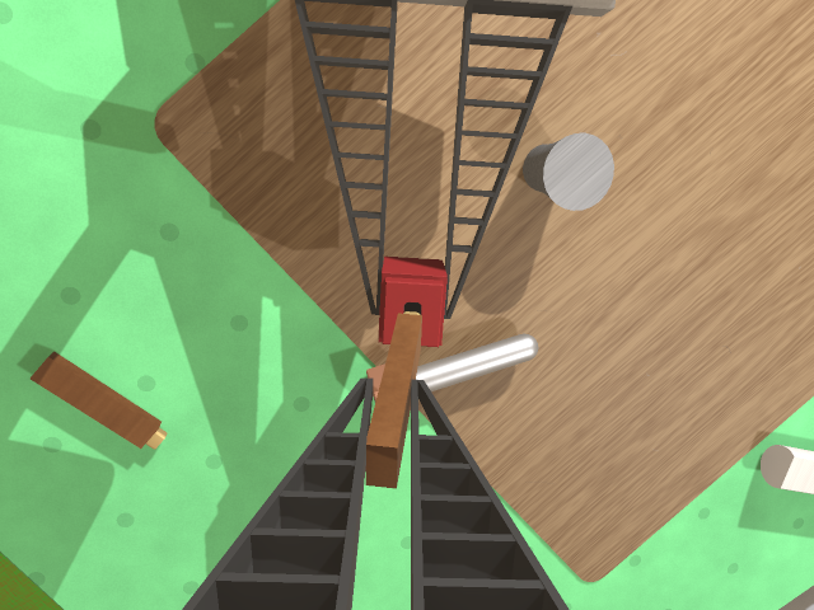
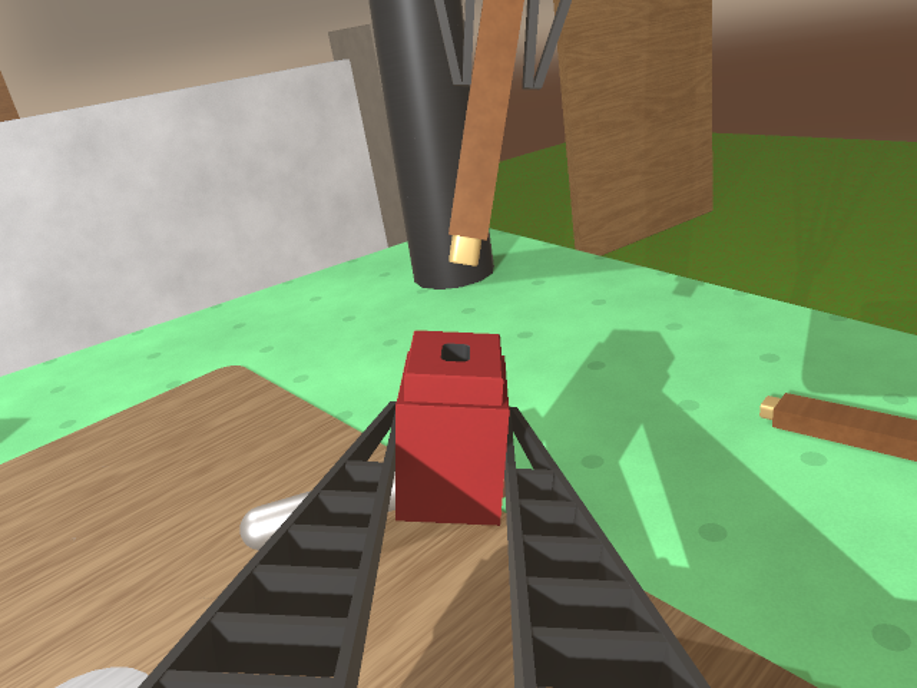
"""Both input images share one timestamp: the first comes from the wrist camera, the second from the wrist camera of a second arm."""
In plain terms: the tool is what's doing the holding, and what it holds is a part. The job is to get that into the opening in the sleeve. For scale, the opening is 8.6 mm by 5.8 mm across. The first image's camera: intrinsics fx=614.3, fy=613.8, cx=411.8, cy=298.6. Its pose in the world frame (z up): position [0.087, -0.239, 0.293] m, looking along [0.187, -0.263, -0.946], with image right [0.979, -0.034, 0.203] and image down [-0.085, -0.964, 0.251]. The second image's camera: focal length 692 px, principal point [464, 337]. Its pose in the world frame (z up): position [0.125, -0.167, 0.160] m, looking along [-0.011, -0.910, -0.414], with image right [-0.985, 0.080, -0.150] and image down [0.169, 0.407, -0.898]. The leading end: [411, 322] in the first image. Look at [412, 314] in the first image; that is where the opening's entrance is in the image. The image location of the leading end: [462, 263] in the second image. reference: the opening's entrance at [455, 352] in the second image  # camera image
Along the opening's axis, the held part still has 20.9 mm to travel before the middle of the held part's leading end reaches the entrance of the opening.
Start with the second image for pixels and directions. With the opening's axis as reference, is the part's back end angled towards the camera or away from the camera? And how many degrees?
Away, 15 degrees
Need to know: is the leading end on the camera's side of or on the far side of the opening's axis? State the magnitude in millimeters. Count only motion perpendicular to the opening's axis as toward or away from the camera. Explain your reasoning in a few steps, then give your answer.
The second image: leading end at [462, 263], opening at [455, 352]
The first image: leading end at [411, 322], opening at [412, 314]
Let g be the gap along the axis, d the offset away from the second image's camera, and s the offset to the right in the second image
s ≈ 0.7 mm
In the second image it looks 17.3 mm out along the axis: 0.91 g + 0.42 d = 17.3
In the first image it looks 2.4 mm out along the axis: 0.29 g + 0.95 d - 0.09 s = 2.4
Solving: g = 20.7 mm, d = -3.7 mm
Answer: Camera's side, 3.7 mm
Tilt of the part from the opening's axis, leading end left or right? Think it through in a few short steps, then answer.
Leading end at [462, 263]
30 mm back along its center line: [486, 104]
If it were straight, that would be at [470, 100]
The difference has a component of 17.7 px right
At about 5.49 px/mm, that's 17.7 / 5.49 = 3.2 mm
Its back end leans asin(3.2 / 30) = 6° that way, so its leading end points left
Answer: Left
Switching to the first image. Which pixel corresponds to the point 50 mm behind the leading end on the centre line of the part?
[387, 437]
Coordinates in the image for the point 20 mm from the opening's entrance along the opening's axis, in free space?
[413, 333]
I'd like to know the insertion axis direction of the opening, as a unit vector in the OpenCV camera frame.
[-0.01, -0.26, 0.96]
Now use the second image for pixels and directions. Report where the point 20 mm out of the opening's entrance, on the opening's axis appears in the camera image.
[459, 261]
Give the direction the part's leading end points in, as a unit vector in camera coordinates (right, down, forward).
[-0.15, 0.98, 0.14]
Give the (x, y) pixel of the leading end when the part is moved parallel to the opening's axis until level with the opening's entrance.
[458, 360]
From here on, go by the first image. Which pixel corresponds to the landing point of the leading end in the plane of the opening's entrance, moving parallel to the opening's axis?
[410, 304]
